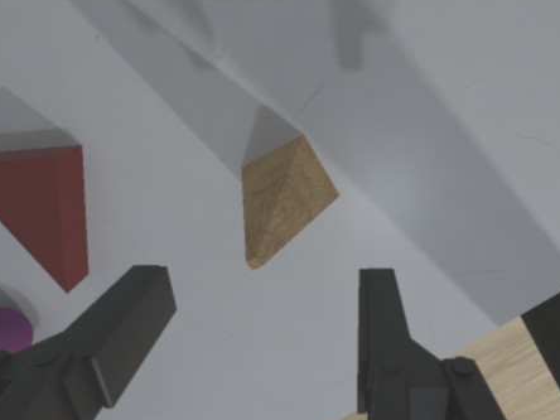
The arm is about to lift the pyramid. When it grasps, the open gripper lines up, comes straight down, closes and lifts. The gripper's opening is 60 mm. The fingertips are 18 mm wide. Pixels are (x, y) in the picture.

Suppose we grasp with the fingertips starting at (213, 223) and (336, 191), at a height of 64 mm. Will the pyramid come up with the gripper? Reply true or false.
true
